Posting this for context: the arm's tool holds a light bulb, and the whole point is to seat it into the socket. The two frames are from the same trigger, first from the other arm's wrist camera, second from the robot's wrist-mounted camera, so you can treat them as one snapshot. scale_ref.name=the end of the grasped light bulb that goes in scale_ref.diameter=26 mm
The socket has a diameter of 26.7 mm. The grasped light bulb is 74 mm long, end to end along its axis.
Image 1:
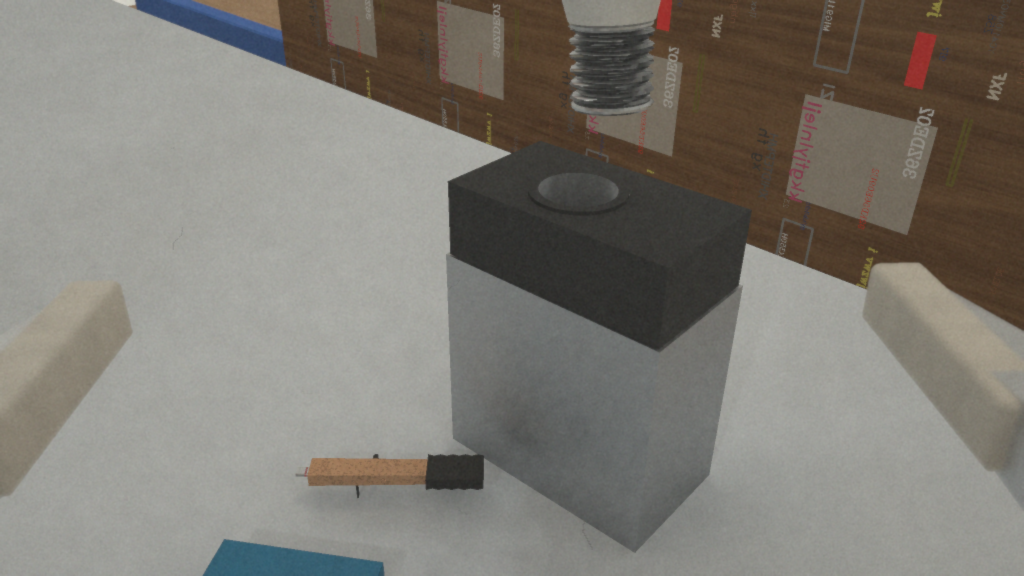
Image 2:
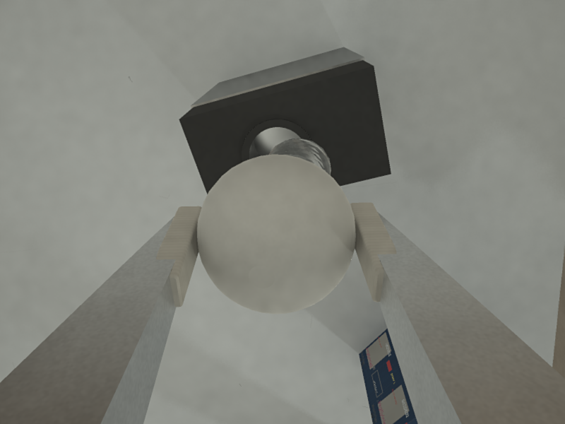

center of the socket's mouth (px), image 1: (578, 189)
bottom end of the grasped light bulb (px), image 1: (611, 106)
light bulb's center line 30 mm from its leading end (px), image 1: (611, 5)
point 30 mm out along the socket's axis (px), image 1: (583, 101)
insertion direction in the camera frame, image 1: [-0.01, 0.85, 0.52]
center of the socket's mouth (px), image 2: (277, 155)
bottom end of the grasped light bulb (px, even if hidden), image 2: (298, 169)
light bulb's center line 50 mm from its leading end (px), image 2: (278, 227)
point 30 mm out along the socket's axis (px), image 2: (275, 178)
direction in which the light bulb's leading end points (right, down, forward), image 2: [0.15, -0.42, 0.90]
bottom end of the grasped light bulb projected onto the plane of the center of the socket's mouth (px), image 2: (297, 147)
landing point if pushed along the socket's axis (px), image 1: (605, 195)
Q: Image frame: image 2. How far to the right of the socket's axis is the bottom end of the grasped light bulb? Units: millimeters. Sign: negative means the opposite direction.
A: +8.9
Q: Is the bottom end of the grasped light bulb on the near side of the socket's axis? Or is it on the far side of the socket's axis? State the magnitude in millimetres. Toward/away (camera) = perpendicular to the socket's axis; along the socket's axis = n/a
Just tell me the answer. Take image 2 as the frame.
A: near side, 4.4 mm
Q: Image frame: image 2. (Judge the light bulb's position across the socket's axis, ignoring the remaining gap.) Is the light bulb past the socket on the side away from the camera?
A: No
